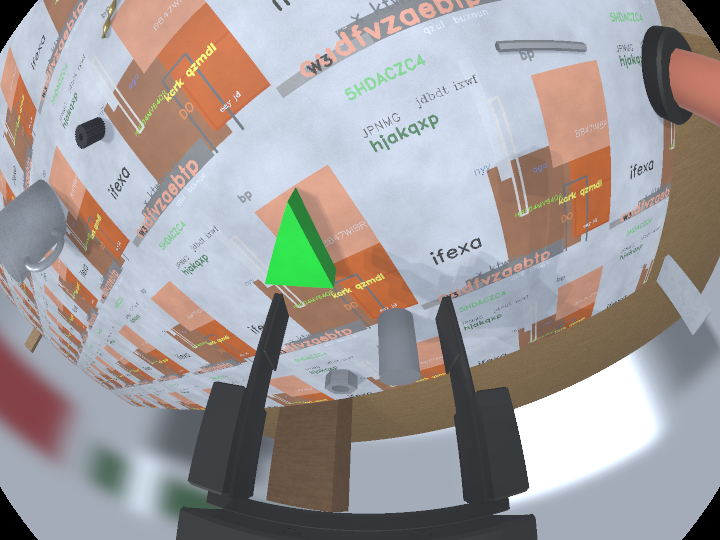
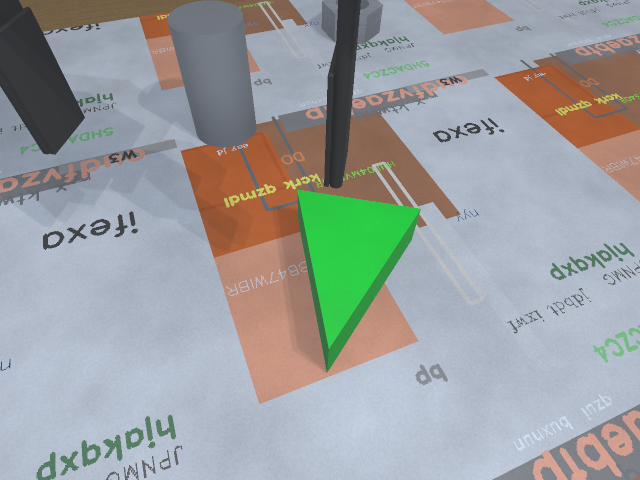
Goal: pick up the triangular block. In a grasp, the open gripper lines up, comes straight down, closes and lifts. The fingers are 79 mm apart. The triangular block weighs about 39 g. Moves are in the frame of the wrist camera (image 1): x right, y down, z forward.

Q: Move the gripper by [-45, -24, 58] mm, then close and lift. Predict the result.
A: It's held firmly, and lifts cleanly.

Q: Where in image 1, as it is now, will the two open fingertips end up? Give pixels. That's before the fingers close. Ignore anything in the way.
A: [251, 263] and [354, 264]

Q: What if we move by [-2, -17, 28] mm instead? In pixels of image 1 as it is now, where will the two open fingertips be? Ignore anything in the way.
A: [295, 271] and [422, 274]

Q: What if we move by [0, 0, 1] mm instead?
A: [286, 304] and [437, 307]

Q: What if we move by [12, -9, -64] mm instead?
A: [263, 303] and [536, 304]

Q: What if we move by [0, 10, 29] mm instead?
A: [299, 314] and [424, 317]

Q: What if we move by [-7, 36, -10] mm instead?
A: [271, 376] and [427, 381]

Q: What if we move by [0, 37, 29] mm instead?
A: [300, 356] and [423, 358]

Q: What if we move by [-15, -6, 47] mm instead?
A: [284, 287] and [397, 289]

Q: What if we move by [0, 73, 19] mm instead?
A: [301, 410] and [422, 412]
